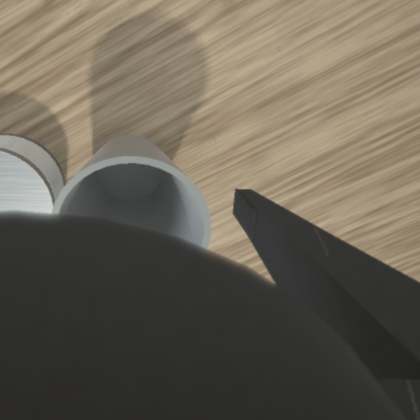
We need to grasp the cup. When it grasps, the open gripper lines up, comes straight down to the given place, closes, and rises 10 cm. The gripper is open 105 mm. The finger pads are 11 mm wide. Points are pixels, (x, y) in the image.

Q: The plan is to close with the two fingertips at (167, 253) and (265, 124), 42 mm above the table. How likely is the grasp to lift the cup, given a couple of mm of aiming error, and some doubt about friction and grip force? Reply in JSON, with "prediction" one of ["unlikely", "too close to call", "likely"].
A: {"prediction": "unlikely"}
